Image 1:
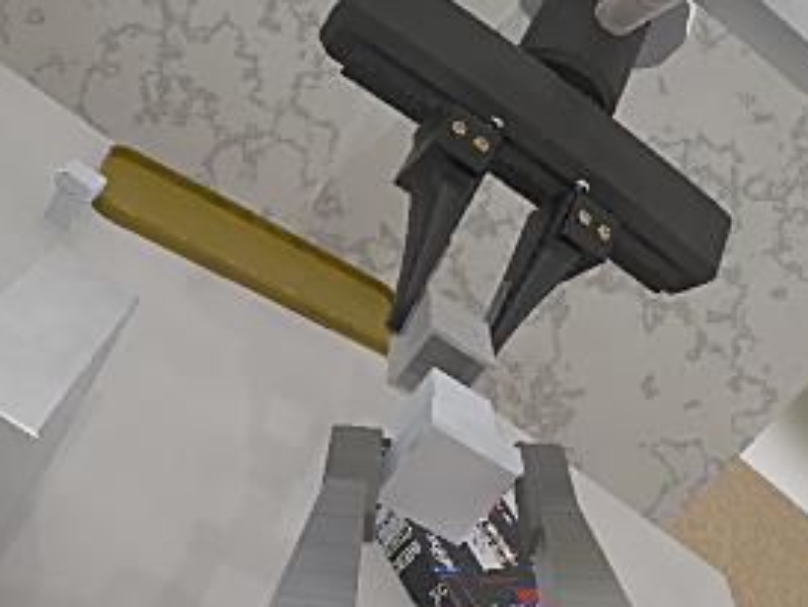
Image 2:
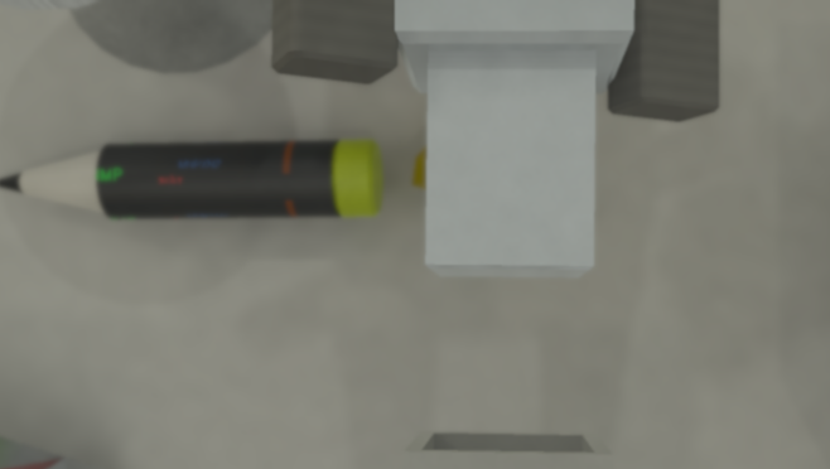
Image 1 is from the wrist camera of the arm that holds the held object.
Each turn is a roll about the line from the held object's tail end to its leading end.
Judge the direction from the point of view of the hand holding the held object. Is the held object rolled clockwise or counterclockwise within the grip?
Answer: clockwise
